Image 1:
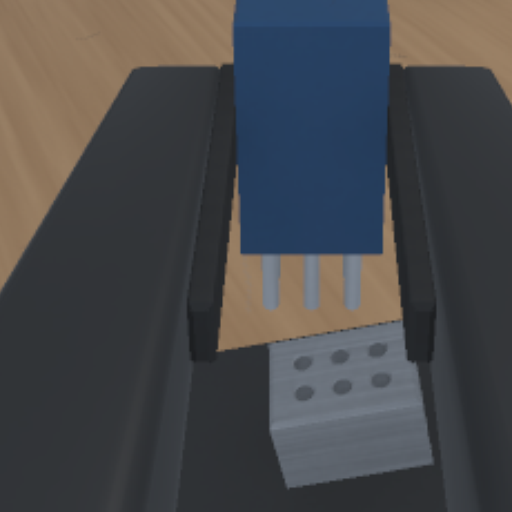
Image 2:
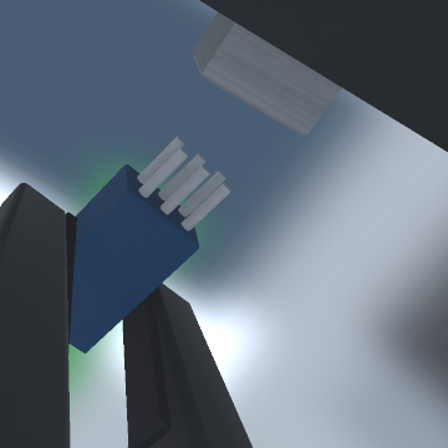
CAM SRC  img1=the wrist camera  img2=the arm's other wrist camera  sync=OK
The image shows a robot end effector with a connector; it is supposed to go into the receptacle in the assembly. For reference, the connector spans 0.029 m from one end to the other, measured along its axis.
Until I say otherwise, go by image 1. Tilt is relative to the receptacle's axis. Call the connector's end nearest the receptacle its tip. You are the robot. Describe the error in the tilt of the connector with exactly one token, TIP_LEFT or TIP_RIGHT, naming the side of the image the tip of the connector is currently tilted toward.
TIP_LEFT

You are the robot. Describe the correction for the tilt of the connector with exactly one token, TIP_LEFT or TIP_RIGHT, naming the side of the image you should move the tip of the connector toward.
TIP_RIGHT

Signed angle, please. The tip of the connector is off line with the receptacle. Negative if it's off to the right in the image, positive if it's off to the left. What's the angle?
11°

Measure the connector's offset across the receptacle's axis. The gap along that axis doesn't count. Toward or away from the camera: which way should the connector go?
Toward the camera

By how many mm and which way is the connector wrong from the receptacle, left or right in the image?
0.8 mm left
